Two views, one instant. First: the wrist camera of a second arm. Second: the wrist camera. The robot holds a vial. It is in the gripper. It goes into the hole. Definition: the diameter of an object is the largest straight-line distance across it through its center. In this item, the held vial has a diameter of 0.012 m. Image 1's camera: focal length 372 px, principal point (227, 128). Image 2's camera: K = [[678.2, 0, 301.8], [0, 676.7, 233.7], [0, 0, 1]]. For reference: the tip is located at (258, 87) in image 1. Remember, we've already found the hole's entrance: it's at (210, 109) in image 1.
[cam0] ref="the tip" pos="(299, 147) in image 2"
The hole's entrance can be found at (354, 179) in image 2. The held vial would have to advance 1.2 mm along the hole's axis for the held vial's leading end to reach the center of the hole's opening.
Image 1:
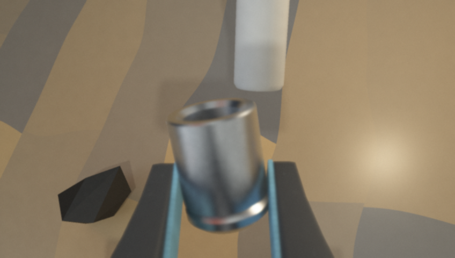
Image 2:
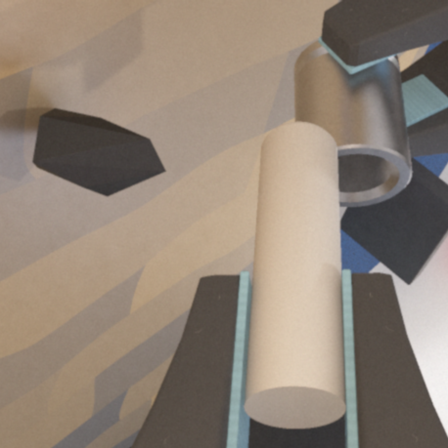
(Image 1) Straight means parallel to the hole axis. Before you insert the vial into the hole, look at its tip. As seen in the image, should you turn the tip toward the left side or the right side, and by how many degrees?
The right side, 11 degrees
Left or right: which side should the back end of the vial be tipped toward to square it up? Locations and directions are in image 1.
Left
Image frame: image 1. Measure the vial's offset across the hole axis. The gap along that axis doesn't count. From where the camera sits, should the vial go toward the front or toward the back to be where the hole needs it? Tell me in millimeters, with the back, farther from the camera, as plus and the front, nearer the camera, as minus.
-9.6 mm
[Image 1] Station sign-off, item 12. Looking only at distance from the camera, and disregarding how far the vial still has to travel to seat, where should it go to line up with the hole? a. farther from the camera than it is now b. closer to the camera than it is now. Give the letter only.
b
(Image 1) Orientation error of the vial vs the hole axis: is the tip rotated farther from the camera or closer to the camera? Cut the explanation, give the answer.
closer
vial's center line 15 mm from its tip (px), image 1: (261, 23)
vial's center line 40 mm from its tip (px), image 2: (295, 379)
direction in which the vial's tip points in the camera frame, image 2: [0.01, -0.79, 0.62]
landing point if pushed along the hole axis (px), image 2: (299, 141)
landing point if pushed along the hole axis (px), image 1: (259, 92)
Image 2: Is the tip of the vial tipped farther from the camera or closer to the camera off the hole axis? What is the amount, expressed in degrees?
farther, 11°
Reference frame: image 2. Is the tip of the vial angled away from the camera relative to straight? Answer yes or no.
yes
